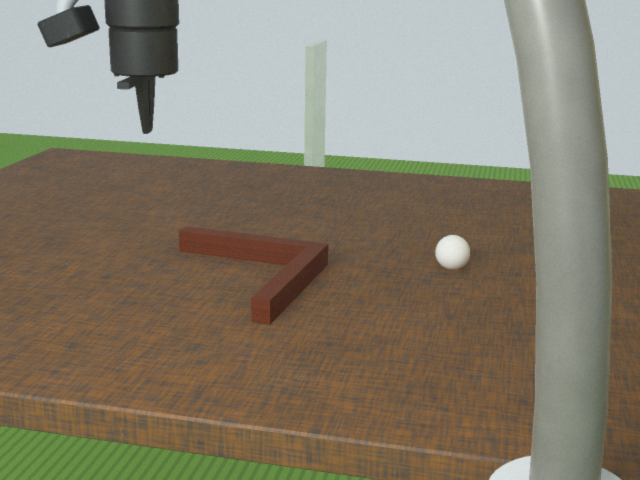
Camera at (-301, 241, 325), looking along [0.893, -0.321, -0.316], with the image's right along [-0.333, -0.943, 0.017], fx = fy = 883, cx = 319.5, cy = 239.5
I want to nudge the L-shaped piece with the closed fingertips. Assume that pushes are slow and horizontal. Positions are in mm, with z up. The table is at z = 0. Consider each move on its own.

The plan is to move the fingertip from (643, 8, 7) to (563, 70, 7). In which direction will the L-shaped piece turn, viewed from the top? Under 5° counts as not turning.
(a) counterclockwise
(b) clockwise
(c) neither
a

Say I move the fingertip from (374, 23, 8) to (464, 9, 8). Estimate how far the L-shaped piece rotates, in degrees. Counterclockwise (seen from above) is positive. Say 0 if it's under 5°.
-9
